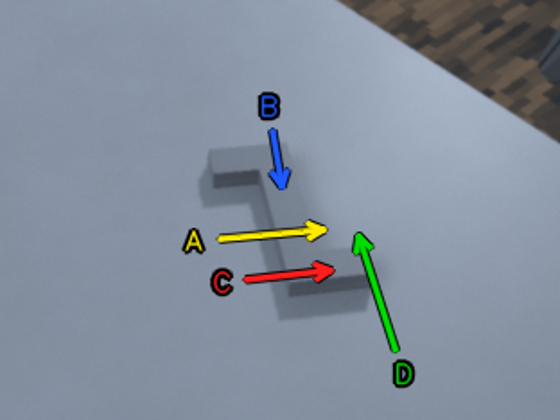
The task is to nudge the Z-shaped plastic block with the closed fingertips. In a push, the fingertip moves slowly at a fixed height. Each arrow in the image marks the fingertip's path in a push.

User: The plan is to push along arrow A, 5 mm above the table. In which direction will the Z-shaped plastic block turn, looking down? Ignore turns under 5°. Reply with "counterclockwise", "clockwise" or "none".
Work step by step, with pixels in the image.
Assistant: The push goes from (220, 238) to (323, 229).
In the image, it goes mostly right.
The center of mass is at (287, 216).
The push's line passes below the center of mass.
Pushing right, below the center of mass, turns it counterclockwise.
Answer: counterclockwise
